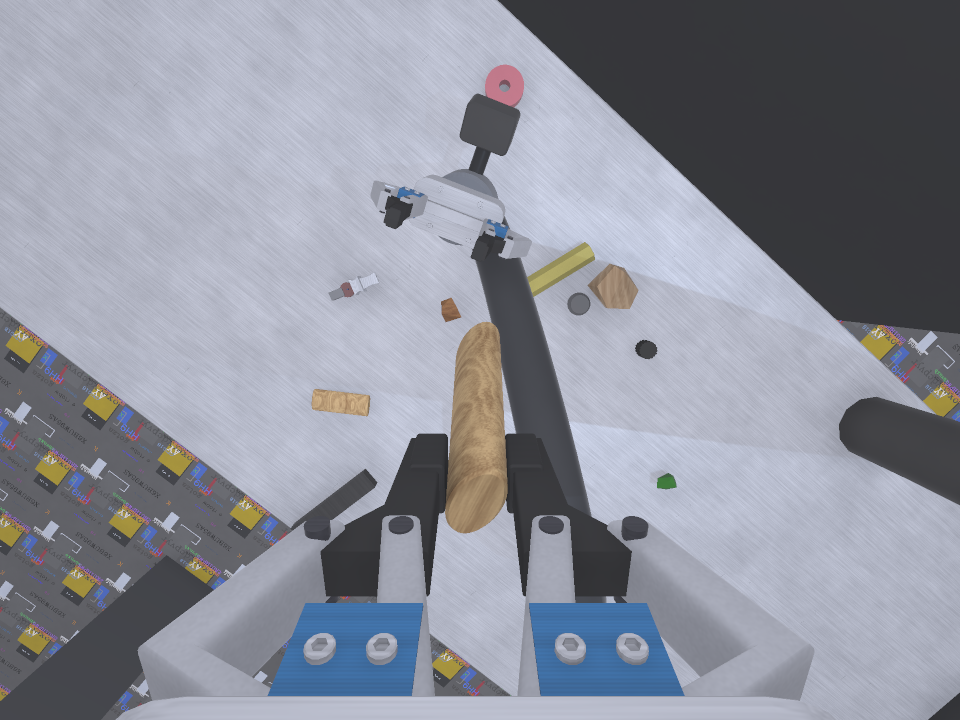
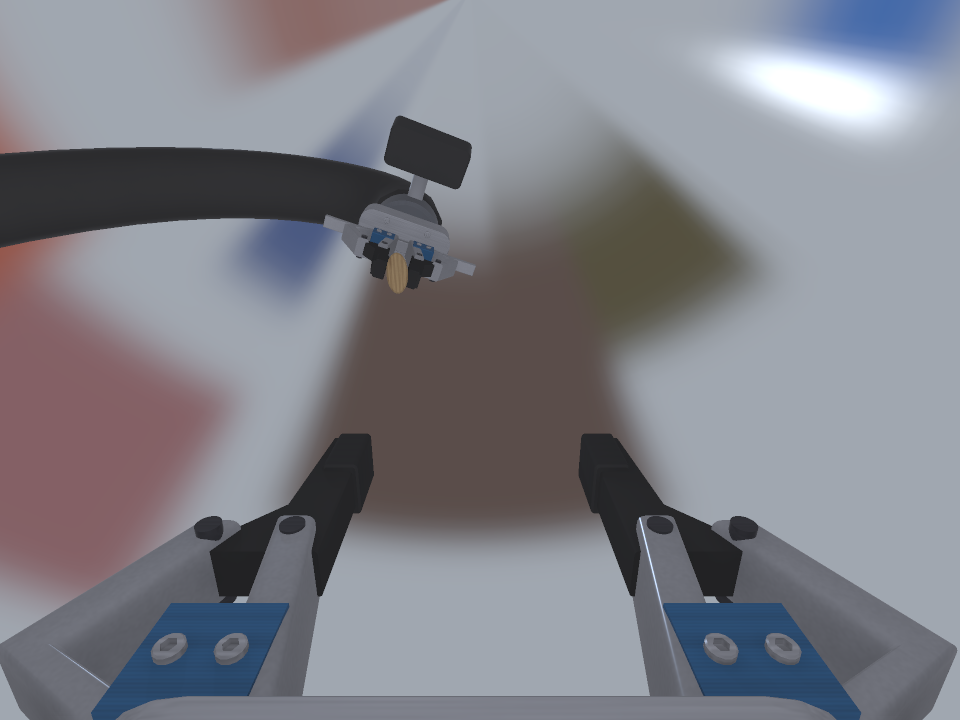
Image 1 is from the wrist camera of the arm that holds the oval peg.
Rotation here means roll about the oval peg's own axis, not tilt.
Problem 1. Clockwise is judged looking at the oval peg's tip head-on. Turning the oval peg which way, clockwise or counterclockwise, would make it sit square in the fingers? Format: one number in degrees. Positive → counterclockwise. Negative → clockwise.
-19
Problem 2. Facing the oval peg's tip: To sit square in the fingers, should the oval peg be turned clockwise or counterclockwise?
Clockwise
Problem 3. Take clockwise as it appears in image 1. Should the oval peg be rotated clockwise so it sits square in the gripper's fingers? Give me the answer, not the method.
No
